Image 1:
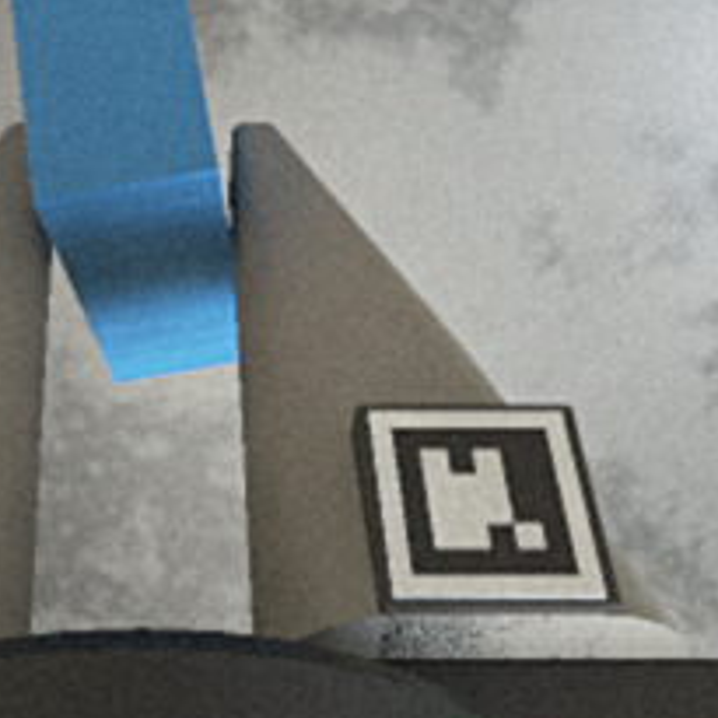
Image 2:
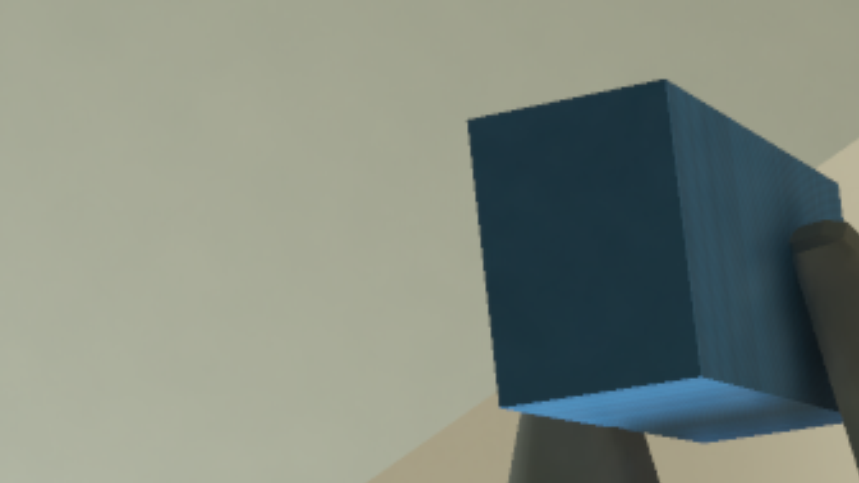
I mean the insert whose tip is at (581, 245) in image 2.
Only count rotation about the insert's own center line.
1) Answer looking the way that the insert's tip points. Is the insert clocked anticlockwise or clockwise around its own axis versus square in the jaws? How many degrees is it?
Anticlockwise, 8°
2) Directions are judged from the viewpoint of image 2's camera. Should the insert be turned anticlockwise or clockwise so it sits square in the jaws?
Anticlockwise
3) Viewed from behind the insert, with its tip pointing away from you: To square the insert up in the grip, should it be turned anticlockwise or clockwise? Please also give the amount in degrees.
Clockwise, 8°
